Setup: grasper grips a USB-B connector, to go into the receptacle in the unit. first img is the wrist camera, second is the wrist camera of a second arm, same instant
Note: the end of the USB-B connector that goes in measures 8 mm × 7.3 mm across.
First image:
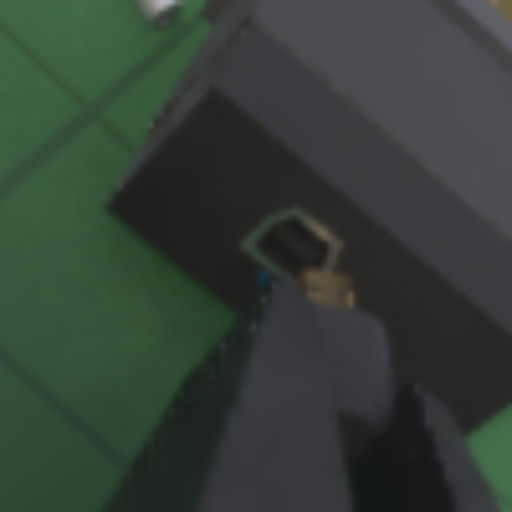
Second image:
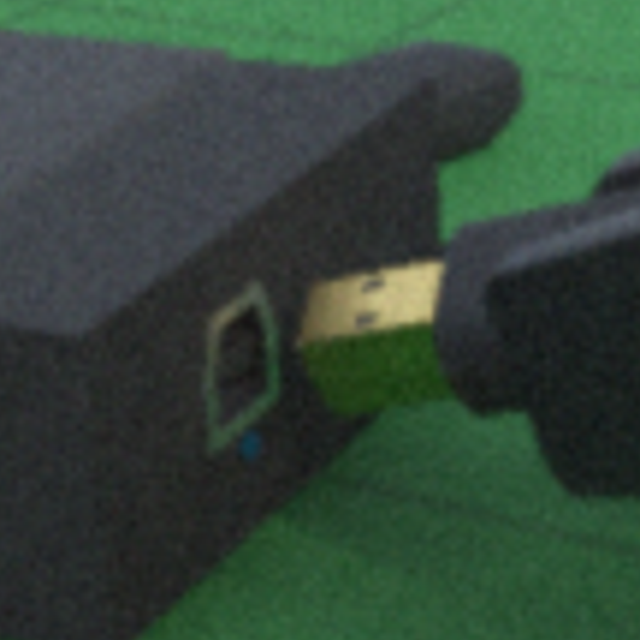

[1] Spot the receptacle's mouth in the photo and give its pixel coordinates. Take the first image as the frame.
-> (294,248)

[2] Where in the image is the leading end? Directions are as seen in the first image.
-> (320,296)

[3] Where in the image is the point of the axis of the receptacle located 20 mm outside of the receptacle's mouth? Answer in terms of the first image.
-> (256,341)

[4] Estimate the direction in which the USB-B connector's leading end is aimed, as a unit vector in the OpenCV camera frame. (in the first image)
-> [-0.03, -0.50, 0.86]

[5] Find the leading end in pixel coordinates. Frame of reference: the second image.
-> (323,345)

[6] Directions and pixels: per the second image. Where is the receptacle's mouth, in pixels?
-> (240,362)

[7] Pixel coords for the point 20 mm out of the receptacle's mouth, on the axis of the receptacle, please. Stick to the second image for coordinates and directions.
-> (486,398)

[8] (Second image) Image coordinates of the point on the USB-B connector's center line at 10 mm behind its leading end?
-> (442,324)

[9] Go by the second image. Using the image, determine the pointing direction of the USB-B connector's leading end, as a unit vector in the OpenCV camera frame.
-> [-0.85, 0.18, 0.49]

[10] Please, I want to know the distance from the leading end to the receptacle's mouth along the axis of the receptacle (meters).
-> 0.0040

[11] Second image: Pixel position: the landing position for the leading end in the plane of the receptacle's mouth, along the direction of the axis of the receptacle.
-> (277,339)

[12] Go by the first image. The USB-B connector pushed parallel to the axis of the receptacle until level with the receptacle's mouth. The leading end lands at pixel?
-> (327,278)

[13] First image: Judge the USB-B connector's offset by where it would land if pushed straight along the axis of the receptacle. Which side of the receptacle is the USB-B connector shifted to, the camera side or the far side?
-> The far side, 2.6 mm.

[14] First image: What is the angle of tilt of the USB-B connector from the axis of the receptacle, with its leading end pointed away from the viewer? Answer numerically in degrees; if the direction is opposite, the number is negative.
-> 12

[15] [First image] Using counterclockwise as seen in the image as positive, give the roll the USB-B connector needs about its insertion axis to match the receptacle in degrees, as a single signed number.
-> -27

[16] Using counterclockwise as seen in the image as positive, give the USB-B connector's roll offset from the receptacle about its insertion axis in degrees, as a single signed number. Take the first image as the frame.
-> 27

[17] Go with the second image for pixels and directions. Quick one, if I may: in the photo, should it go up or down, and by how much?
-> Down, 2.1 mm

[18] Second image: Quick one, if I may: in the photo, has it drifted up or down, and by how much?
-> Up, 2.1 mm
